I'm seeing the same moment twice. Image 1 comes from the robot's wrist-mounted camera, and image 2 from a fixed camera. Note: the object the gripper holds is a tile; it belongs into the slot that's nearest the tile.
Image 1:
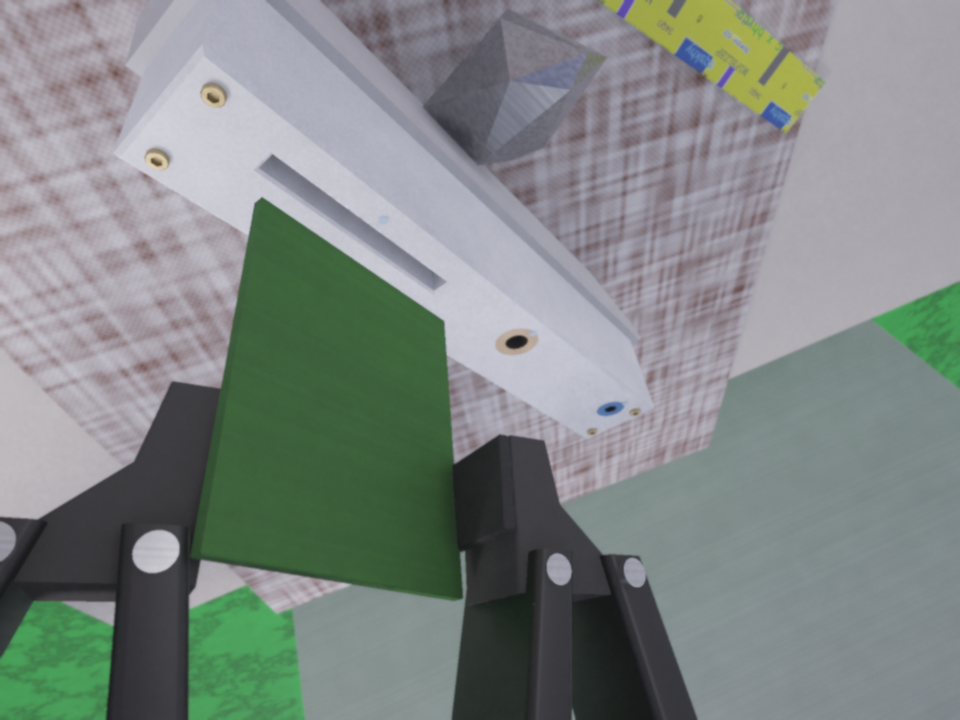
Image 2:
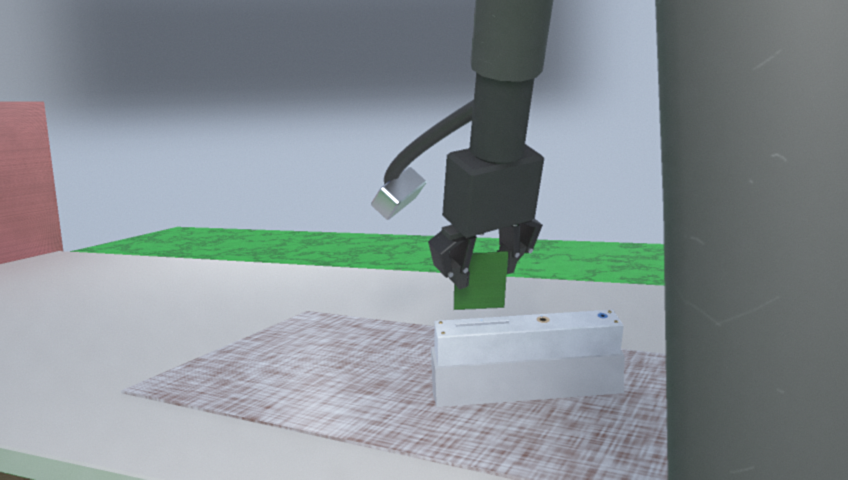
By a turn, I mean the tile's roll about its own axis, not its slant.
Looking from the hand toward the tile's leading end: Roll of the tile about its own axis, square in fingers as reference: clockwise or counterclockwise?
clockwise
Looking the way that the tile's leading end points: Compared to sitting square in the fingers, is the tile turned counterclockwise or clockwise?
clockwise
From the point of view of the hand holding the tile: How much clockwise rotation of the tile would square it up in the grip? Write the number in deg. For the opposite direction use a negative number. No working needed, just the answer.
-24.7
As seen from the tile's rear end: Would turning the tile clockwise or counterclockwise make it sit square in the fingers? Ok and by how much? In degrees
24.7° counterclockwise
